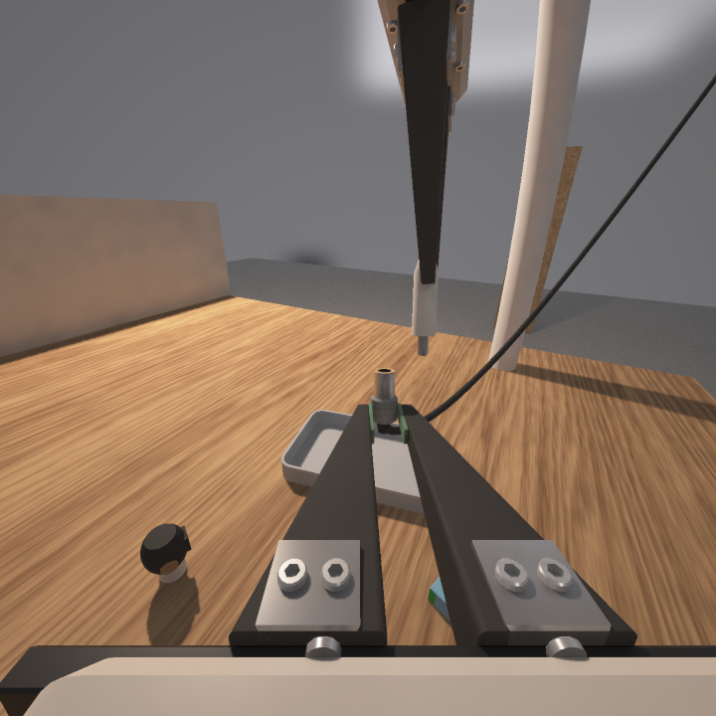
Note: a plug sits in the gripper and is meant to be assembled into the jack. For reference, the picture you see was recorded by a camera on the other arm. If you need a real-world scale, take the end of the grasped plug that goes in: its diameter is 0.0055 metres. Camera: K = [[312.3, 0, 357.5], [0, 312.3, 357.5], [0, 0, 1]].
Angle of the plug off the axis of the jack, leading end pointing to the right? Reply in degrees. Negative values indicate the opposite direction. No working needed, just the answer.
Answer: 0.0
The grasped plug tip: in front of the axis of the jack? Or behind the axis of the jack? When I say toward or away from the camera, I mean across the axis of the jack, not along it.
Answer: Behind
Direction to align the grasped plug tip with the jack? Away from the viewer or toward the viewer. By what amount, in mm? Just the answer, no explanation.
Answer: Toward, 29 mm
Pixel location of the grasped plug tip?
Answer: (422, 355)
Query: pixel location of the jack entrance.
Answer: (384, 370)
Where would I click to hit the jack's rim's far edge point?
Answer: (385, 368)
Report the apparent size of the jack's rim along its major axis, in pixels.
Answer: 13 px
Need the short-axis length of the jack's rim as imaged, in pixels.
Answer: 4 px
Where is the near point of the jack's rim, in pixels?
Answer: (384, 372)
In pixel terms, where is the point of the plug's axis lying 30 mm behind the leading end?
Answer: (425, 298)
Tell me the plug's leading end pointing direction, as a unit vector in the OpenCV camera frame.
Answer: [0.00, 0.97, 0.23]
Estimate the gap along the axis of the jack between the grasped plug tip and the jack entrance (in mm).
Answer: 1 mm
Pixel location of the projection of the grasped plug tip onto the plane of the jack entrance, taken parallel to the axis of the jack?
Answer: (422, 357)
